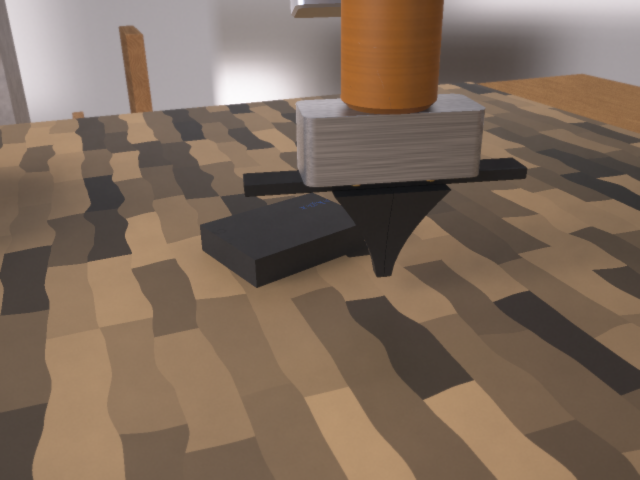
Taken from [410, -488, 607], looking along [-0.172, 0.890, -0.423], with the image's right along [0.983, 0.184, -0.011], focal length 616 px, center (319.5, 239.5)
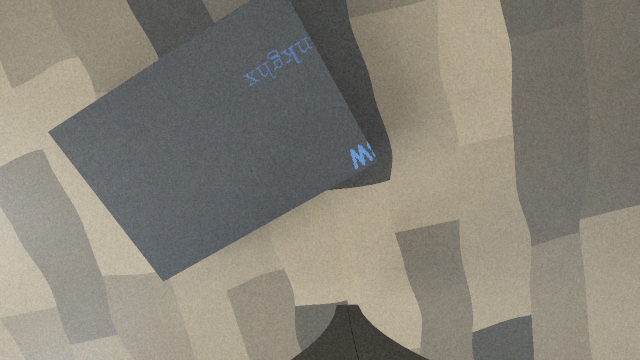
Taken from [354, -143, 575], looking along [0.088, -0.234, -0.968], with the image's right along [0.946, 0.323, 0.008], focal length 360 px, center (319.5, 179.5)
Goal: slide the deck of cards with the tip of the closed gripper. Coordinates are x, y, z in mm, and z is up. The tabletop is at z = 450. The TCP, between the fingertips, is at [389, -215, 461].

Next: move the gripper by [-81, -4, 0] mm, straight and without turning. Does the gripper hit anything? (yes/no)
yes

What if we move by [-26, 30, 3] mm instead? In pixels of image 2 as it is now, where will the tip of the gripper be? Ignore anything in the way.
[305, 219]
